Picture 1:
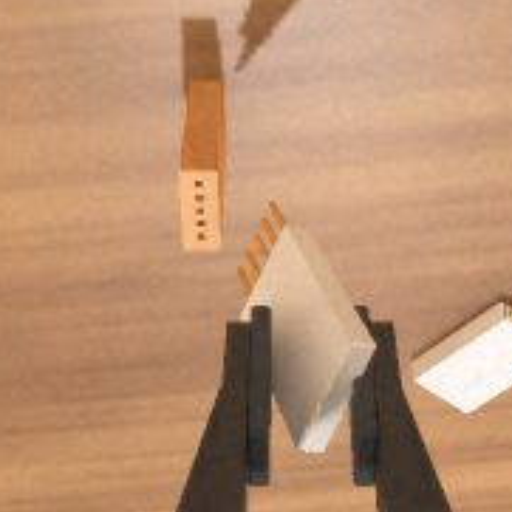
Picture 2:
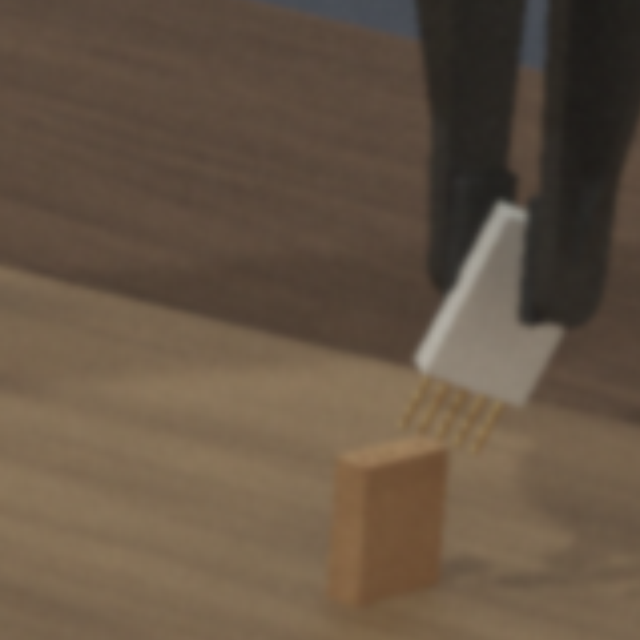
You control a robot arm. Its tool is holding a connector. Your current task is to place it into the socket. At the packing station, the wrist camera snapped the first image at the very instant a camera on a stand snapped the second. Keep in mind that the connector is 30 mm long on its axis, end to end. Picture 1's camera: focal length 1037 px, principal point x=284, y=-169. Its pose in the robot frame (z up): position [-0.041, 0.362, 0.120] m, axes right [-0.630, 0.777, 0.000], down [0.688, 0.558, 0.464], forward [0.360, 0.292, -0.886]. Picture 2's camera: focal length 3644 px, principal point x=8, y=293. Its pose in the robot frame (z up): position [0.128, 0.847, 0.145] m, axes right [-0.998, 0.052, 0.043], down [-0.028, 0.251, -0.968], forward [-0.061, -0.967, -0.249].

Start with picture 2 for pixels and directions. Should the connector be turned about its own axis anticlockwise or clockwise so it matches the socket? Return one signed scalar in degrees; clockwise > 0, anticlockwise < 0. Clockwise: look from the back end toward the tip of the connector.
-29
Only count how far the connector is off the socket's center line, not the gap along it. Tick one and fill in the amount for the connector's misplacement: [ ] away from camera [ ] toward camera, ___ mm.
Toward camera, 5.6 mm
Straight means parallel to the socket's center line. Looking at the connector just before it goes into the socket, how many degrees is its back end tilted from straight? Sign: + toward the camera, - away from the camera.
+3°
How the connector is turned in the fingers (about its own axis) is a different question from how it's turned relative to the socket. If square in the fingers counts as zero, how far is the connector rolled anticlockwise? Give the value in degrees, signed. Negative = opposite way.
-26
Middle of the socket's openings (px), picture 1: x=200, y=211
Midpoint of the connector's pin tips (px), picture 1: x=255, y=236
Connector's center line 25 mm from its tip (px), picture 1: x=321, y=367
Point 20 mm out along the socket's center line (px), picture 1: x=188, y=342
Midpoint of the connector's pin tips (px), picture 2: x=438, y=440
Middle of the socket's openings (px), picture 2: x=393, y=451
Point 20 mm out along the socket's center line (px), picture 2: x=404, y=292
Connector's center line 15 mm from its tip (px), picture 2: x=495, y=334
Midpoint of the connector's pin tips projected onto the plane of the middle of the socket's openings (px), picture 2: x=436, y=468
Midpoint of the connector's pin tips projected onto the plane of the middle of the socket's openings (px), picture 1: x=256, y=215
